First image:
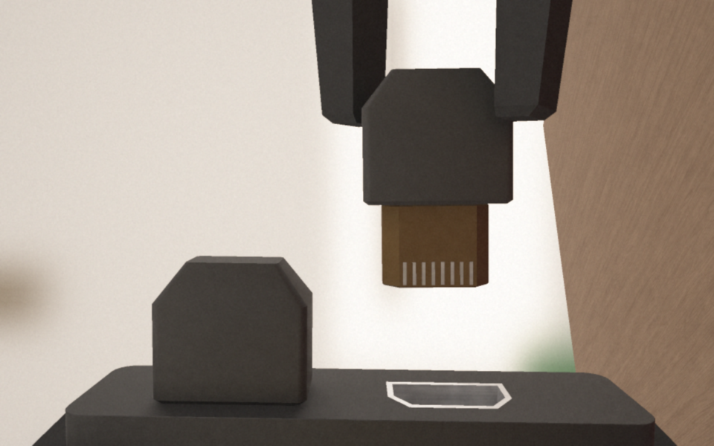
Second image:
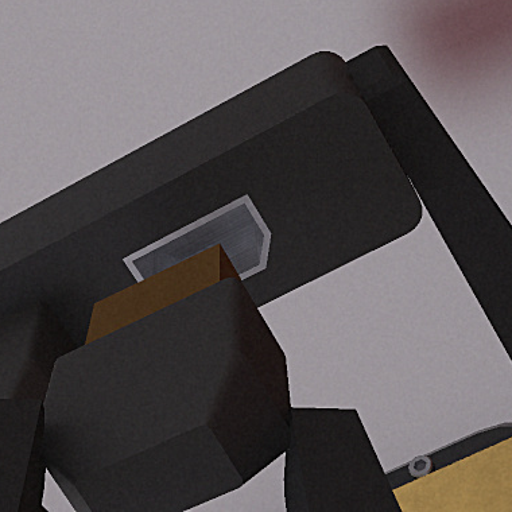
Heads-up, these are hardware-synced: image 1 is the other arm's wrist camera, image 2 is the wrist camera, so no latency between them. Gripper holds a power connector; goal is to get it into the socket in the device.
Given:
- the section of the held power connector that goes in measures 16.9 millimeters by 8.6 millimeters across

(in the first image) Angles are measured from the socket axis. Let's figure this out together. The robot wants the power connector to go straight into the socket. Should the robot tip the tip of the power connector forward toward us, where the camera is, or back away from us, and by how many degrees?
Back away from us, 2 degrees.
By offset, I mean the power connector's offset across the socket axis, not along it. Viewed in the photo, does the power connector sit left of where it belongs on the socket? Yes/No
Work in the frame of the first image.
Yes
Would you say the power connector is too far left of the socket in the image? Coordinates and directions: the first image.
Yes
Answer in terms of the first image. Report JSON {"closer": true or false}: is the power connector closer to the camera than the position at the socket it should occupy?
{"closer": false}
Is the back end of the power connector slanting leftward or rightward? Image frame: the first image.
It slants leftward.
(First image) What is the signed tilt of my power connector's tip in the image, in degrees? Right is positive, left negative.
2°
